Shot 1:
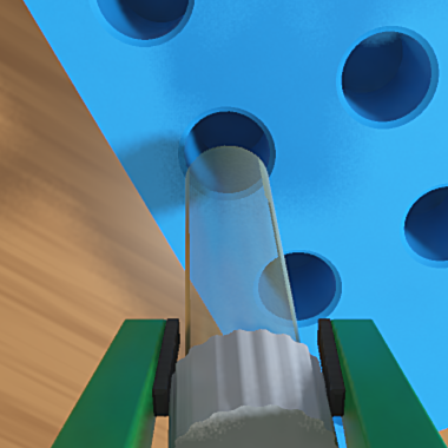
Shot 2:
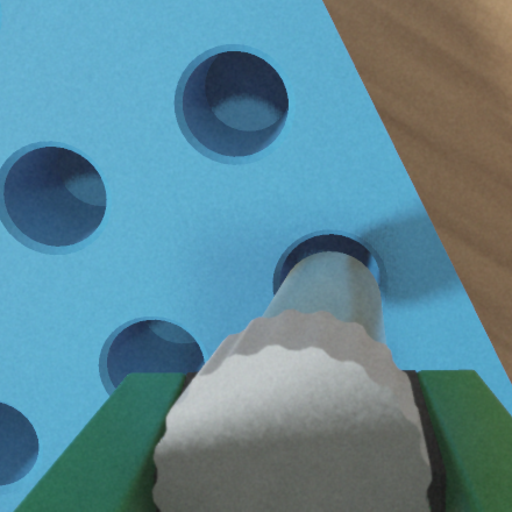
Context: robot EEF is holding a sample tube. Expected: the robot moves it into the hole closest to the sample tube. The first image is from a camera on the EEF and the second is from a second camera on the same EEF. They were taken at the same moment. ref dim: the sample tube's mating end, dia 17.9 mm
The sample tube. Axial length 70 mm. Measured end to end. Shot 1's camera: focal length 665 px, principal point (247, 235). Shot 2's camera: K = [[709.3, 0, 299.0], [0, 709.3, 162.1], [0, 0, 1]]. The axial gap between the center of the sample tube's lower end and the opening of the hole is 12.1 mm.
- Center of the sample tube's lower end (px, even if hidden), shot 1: (226, 180)
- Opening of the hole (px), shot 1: (226, 155)
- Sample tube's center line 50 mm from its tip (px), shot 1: (243, 348)
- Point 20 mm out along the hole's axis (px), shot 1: (224, 185)
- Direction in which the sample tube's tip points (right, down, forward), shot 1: [-0.08, -0.58, 0.81]
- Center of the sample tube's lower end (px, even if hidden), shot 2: (330, 300)
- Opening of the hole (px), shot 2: (330, 284)
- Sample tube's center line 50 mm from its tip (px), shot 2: (309, 396)
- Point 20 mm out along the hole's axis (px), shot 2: (333, 329)
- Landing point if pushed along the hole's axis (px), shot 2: (328, 276)
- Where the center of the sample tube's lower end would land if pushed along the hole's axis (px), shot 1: (228, 162)
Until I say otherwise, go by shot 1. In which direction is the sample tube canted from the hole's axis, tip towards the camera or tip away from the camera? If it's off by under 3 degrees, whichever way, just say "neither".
Towards
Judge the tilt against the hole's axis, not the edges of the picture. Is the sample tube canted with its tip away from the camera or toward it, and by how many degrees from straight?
Tip toward the camera, 11°
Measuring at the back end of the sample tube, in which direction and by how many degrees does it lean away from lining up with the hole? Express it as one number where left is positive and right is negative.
-5°
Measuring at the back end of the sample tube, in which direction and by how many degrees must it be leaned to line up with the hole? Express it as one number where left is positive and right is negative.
+5°
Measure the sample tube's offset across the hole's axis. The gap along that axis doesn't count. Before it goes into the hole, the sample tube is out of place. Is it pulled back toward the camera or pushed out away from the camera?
Pushed out
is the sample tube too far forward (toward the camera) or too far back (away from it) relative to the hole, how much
too far back, 1.8 mm
